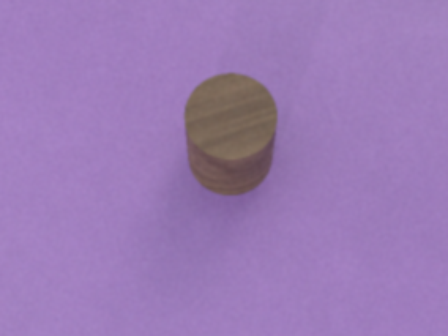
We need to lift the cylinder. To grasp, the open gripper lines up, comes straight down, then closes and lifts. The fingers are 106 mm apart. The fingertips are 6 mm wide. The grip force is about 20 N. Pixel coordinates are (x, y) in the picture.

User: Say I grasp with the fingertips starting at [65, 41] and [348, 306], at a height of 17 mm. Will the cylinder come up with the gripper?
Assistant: No.
